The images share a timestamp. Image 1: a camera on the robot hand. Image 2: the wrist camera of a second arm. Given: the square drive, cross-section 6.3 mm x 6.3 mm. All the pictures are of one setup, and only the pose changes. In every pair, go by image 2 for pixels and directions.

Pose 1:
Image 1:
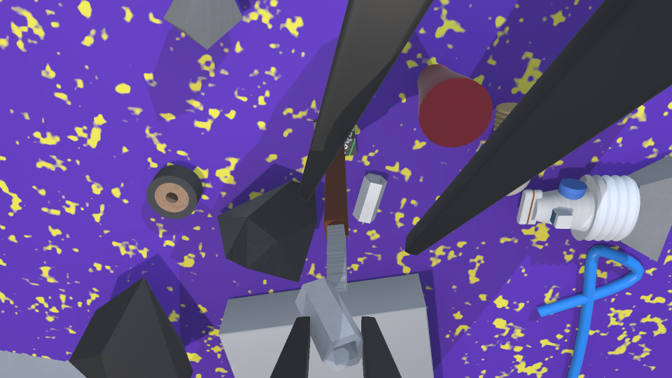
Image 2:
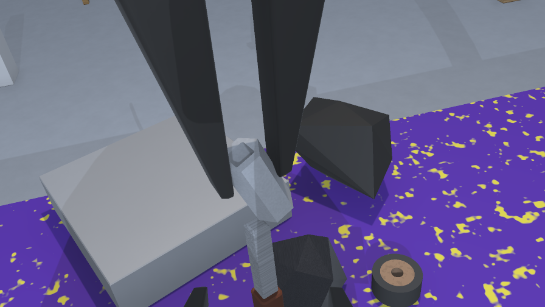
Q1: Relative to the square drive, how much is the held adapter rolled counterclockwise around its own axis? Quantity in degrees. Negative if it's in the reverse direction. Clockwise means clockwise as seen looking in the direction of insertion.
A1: 0

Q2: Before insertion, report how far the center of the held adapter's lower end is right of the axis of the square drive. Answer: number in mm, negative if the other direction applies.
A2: +6.6

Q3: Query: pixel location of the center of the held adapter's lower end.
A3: [275, 205]

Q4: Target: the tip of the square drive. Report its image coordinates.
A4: [256, 223]

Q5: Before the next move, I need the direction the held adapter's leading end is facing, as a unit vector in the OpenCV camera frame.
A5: [0.39, 0.62, 0.68]

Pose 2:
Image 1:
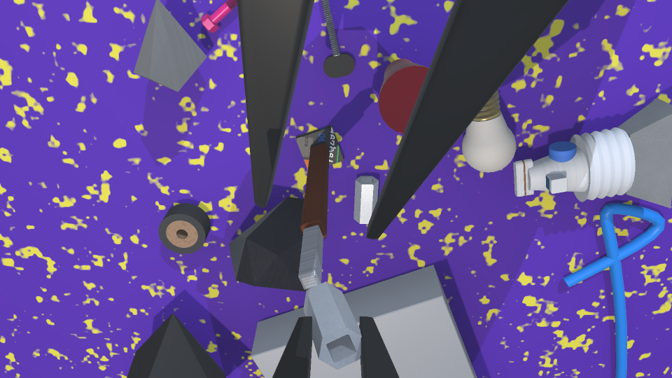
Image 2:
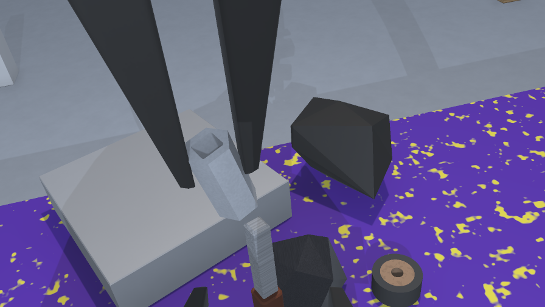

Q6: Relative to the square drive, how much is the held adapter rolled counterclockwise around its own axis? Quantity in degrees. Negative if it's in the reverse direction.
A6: +1

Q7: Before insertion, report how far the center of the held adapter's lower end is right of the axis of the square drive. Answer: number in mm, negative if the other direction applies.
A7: -4.4

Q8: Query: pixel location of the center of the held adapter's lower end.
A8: [238, 203]

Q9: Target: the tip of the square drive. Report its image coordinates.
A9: [256, 223]

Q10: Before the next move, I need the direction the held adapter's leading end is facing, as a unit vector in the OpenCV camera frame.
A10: [0.26, 0.64, 0.72]

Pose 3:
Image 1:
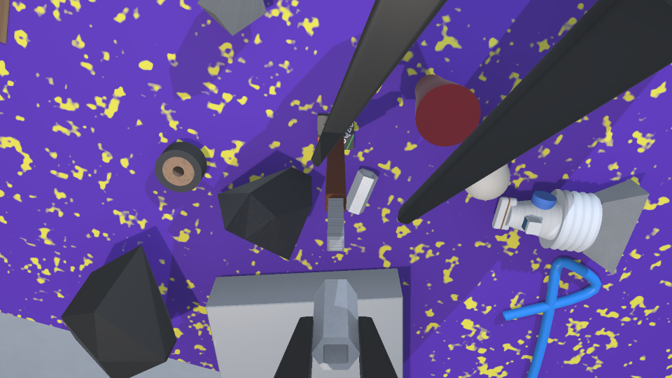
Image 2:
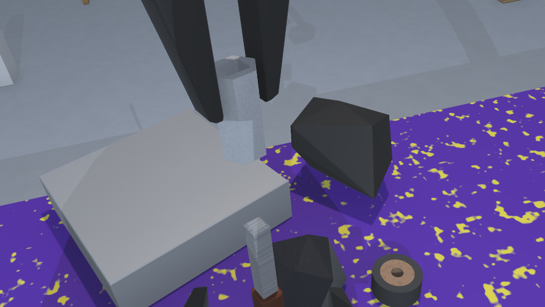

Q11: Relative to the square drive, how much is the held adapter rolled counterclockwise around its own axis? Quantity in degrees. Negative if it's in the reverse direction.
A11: 0

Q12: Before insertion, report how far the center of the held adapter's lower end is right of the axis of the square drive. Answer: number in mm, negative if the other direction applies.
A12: 0.0

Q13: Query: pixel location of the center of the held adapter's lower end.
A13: [245, 150]

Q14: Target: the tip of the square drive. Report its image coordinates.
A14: [256, 223]

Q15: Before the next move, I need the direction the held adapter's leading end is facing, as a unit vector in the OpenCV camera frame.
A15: [0.09, 0.79, 0.60]

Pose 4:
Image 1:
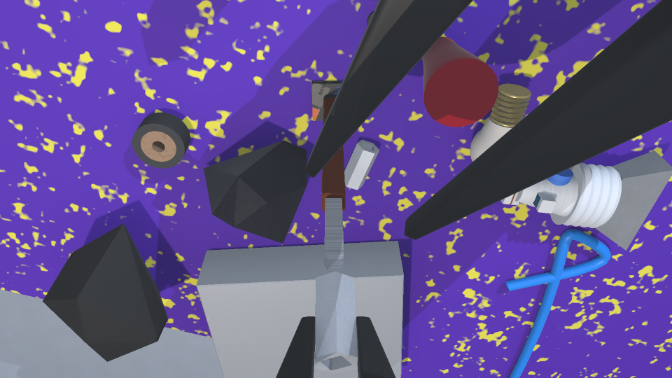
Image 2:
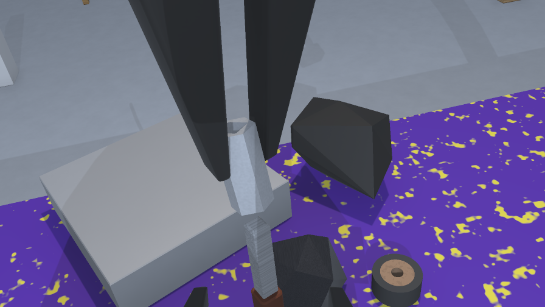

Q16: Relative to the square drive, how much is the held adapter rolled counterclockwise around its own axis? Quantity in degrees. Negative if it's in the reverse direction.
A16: +28

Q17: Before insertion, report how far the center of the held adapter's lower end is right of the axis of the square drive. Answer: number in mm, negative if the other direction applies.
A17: -0.1

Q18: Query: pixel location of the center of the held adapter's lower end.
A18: [253, 203]

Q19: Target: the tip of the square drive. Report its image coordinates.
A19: [256, 223]

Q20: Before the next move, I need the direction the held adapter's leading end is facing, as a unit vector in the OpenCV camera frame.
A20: [0.21, 0.86, 0.46]

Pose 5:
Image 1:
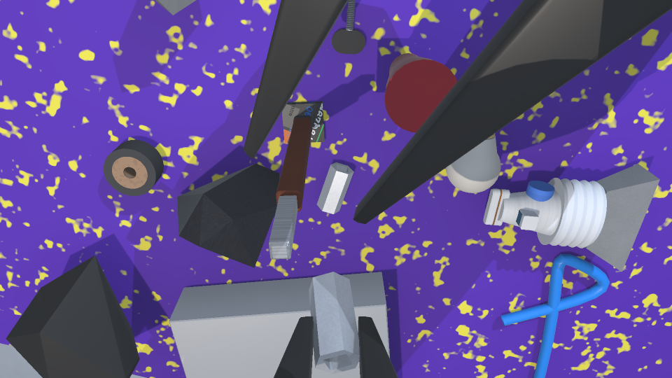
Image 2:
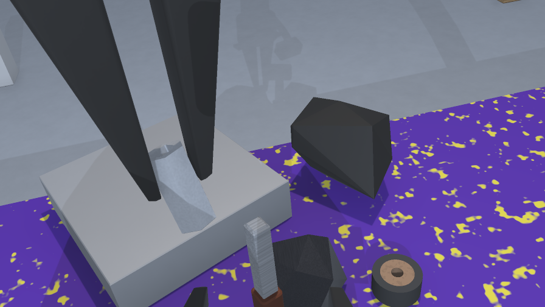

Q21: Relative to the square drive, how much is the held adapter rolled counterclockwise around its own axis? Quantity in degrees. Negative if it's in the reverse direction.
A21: +16

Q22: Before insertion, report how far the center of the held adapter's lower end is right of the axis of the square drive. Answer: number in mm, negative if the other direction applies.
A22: -17.8

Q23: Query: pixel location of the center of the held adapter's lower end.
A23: [197, 221]

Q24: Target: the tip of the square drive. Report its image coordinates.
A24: [256, 223]

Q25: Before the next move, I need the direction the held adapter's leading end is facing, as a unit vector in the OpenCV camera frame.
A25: [0.34, 0.85, 0.39]
